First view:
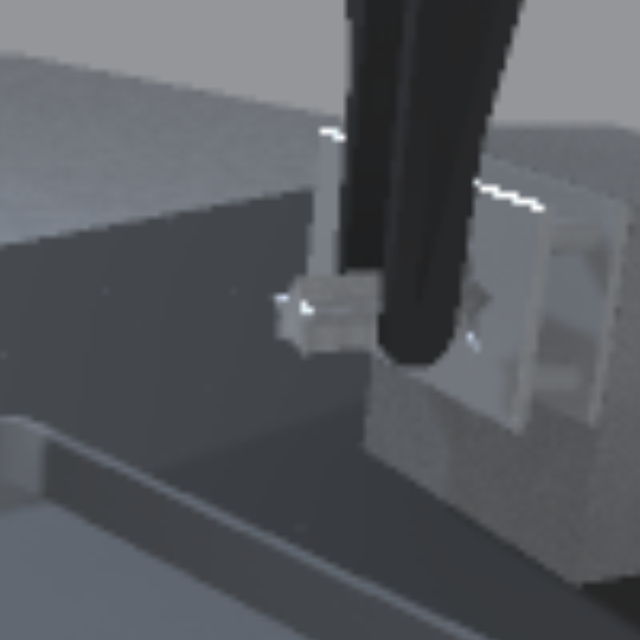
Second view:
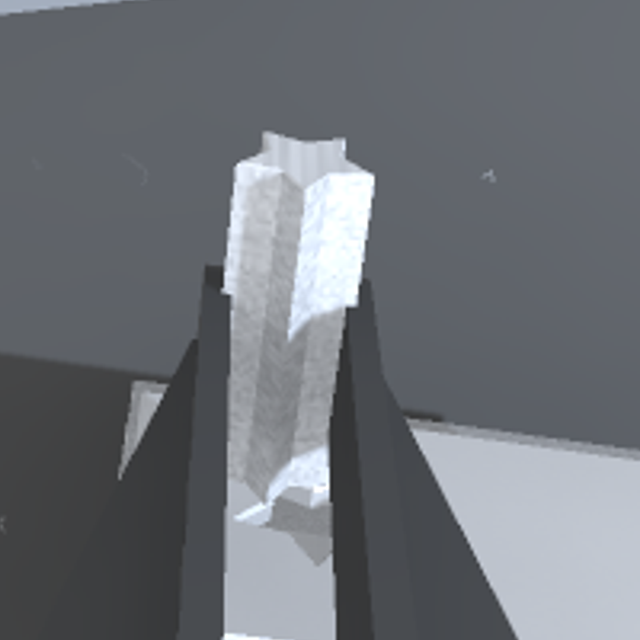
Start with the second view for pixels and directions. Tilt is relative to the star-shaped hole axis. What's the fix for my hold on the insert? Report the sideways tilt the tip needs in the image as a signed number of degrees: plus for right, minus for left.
-3°
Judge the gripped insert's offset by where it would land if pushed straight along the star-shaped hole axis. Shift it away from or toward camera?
Away
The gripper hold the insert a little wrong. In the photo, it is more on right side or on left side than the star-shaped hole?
Left side
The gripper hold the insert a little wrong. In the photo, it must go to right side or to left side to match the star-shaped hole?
Right side
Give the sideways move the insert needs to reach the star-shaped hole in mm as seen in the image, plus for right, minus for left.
+4.5 mm
